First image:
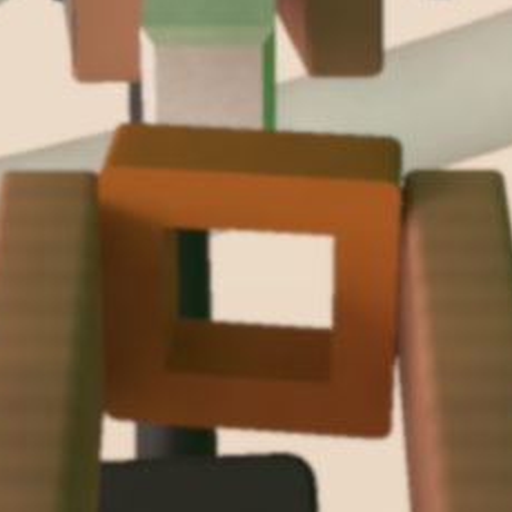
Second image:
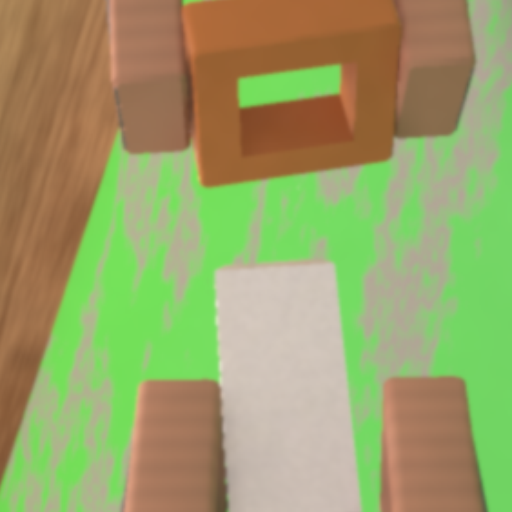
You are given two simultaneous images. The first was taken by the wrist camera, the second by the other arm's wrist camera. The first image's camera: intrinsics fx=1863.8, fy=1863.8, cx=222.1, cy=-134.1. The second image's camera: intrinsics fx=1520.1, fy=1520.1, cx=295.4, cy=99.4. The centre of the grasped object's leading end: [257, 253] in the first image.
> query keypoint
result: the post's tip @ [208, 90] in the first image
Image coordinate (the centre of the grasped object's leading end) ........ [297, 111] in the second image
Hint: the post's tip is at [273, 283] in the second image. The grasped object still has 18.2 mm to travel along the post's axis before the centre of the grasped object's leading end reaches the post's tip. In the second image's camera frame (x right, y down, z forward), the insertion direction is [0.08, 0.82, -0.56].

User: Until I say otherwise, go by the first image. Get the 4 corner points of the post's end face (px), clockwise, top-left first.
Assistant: [153, 46], [262, 45], [262, 134], [156, 134]

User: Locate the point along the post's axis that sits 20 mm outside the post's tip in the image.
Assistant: [203, 251]

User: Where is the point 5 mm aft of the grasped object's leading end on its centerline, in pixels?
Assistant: [250, 291]

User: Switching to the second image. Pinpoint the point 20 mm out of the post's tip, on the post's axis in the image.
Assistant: [258, 107]

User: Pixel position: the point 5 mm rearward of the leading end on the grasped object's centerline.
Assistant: [288, 75]

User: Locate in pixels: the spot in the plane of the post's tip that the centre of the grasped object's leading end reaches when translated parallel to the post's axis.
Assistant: [314, 272]

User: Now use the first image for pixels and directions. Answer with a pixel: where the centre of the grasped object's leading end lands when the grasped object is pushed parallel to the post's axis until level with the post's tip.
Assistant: [256, 107]

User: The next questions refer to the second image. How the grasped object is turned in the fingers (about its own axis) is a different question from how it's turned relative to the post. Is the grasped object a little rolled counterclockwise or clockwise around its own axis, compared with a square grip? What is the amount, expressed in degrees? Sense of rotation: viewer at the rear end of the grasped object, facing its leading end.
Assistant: 0.4° clockwise

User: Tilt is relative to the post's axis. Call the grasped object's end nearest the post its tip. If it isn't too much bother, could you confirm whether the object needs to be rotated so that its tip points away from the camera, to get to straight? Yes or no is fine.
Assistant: Yes

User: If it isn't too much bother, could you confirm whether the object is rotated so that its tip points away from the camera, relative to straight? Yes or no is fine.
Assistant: No

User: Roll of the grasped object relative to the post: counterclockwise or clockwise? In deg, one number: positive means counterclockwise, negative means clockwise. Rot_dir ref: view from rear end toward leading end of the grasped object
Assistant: 0.0

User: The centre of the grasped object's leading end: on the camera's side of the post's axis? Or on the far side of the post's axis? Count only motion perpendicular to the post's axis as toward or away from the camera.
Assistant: Camera's side

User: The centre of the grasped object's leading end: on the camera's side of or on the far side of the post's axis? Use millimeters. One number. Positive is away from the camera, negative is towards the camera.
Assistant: -1.5

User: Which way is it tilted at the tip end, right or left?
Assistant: right

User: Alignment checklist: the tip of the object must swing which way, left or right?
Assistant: left

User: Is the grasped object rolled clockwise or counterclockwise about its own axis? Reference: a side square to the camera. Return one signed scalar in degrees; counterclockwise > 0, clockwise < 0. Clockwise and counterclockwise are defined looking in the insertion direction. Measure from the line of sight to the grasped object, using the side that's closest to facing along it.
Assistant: 9.9

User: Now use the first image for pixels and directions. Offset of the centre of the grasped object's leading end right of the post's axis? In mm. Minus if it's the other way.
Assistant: 3.9
